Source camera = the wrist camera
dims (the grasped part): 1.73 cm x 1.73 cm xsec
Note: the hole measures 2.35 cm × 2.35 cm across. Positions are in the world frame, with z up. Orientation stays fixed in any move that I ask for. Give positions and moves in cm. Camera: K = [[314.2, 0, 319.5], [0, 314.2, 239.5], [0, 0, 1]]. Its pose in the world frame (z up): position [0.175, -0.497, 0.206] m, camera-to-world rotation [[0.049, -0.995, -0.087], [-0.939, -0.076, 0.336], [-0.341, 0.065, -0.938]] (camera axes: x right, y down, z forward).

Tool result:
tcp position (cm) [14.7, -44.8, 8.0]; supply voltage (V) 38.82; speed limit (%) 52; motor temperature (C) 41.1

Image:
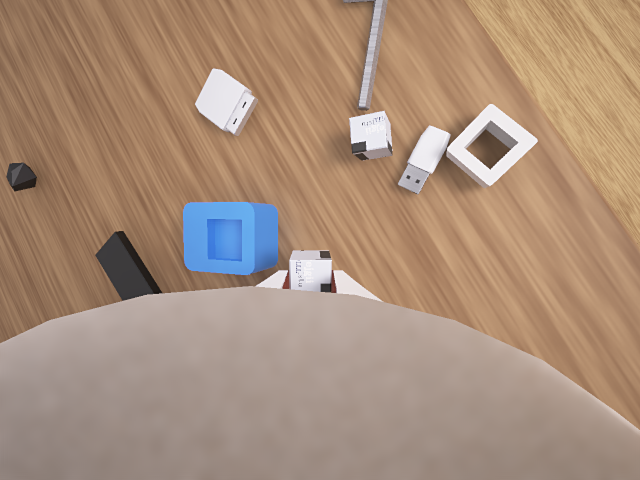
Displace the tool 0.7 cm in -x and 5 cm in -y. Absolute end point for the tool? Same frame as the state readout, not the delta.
[14.0, -49.8, 8.0]
